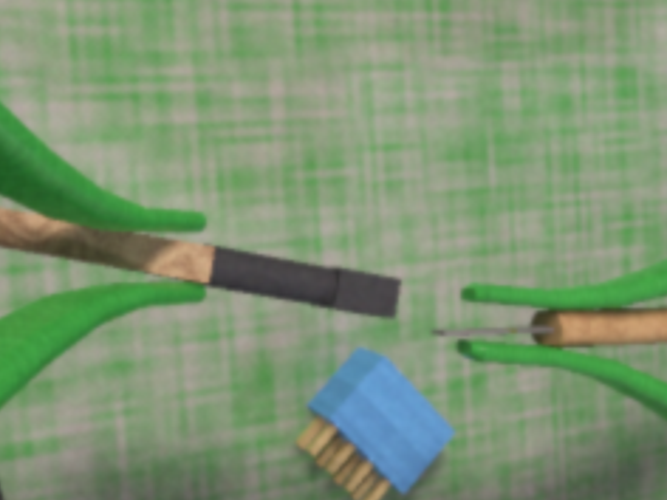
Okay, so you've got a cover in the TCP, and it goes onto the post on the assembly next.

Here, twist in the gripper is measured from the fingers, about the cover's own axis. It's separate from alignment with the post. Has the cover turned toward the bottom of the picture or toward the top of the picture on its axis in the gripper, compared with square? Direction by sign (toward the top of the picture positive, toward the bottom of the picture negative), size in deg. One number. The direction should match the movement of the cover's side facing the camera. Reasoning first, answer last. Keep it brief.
Across its leading end, its midline runs from (381,317) to (387,278)
Square in the fingers, that would run from (381,317) to (387,278)
So it's rolled about 0°
=> 0
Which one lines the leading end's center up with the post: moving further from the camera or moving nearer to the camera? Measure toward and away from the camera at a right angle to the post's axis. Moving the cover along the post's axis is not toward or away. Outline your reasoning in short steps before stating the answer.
Leading end at (384,297), post at (438,332)
Gap along the axis ≈ 8.1 mm
Pushed straight on, it lands at (422,297)
Its miss has a component of 14.7 px further from the camera
Scale that way ≈ 2.68 px/mm
Offset = 14.7 / 2.68 = 5.5 mm
=> nearer
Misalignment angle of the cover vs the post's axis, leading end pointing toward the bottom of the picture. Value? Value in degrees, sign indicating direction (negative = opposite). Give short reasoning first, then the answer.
Leading end at (384,297)
50 mm back along its center line: (120,249)
If it were straight, that would be at (114,302)
The difference has a component of 52.1 px toward the top of the picture
At about 6.06 px/mm, that's 52.1 / 6.06 = 8.6 mm
Its tail end leans asin(8.6 / 50) = 10° that way, so its leading end points toward the bottom of the picture
=> 10
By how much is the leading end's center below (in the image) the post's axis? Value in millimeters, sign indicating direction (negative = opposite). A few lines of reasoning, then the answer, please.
Leading end at (384,297), post at (438,332)
Gap along the axis ≈ 8.1 mm
Pushed straight on, it lands at (422,297)
Its miss has a component of 36.1 px toward the top of the picture
Scale that way ≈ 5.36 px/mm
Offset = 36.1 / 5.36 = 6.7 mm
=> -6.7
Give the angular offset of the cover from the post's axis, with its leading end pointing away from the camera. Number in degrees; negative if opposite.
1
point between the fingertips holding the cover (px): (186,257)
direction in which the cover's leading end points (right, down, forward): [0.89, 0.19, 0.41]
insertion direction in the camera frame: [0.91, 0.02, 0.42]
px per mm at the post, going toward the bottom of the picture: 5.5
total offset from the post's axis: 8.7 mm
